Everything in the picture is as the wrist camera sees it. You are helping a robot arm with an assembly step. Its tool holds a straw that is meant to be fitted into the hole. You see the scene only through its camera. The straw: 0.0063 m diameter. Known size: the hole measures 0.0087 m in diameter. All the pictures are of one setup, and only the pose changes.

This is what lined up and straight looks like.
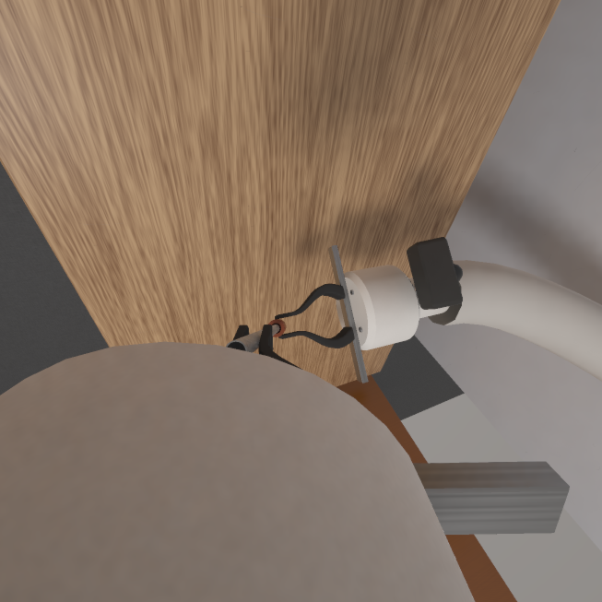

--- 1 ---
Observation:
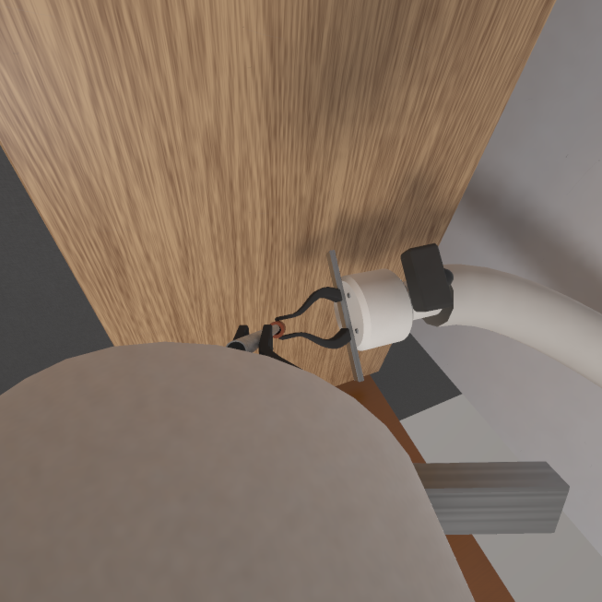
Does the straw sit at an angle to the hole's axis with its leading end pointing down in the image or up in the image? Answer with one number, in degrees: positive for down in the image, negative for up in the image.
0
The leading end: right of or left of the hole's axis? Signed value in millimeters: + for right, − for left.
0.8
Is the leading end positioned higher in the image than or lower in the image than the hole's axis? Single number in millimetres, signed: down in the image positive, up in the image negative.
-1.8
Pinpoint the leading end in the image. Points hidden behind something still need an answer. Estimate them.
(275, 328)
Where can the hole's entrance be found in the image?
(275, 329)

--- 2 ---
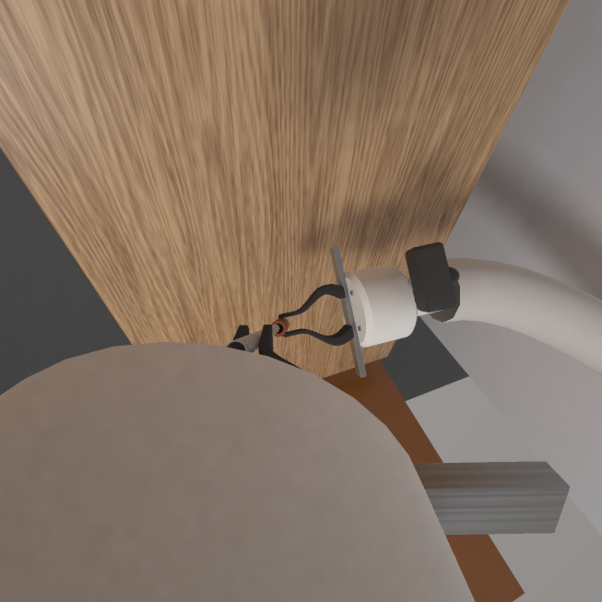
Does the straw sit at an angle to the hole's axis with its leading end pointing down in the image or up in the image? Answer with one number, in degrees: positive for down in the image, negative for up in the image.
4
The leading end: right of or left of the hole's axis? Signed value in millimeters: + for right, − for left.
-0.2
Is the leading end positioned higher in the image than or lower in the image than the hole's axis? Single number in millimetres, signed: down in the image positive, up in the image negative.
-2.2
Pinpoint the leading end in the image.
(275, 328)
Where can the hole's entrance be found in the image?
(278, 328)

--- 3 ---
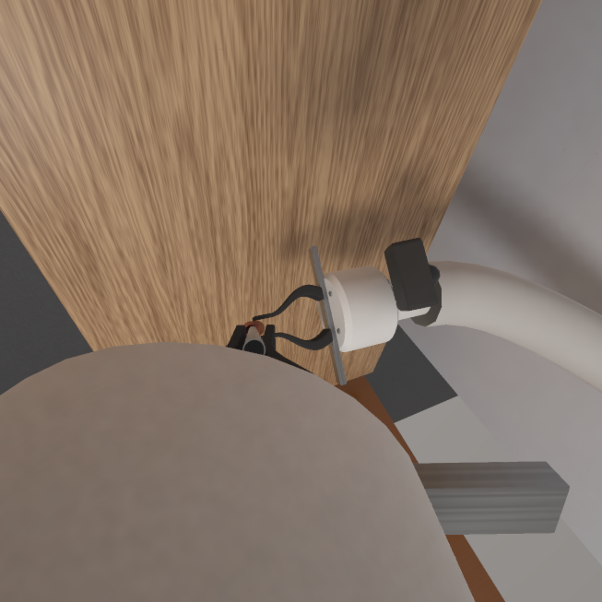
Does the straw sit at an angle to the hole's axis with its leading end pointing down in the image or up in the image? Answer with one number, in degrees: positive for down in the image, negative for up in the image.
1
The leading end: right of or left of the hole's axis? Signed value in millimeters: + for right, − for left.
1.7
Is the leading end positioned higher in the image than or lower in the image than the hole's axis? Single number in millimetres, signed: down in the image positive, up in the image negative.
0.0
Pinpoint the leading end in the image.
(252, 330)
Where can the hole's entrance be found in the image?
(250, 330)
